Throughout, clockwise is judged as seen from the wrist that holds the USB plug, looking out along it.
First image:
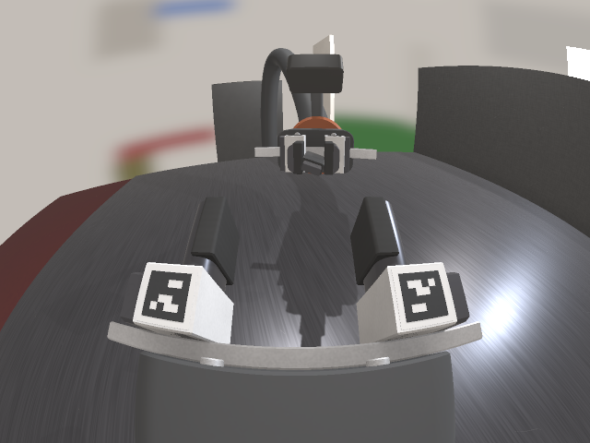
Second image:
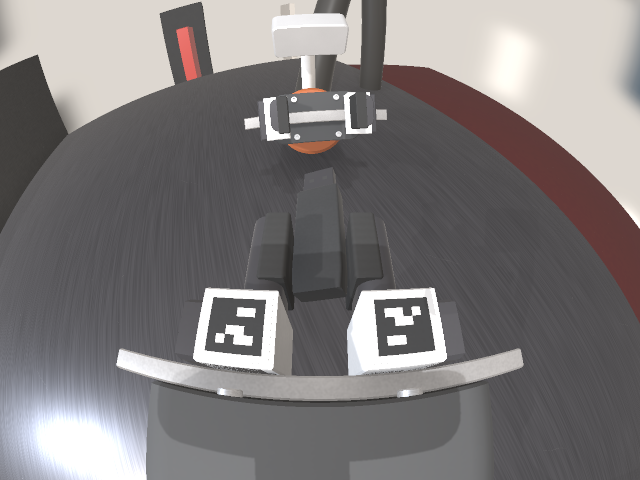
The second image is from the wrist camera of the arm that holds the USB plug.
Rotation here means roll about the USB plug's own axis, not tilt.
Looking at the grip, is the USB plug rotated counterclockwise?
yes
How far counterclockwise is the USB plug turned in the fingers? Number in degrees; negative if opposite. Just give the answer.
+19
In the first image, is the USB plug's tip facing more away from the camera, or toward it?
toward
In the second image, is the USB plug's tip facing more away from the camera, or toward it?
away
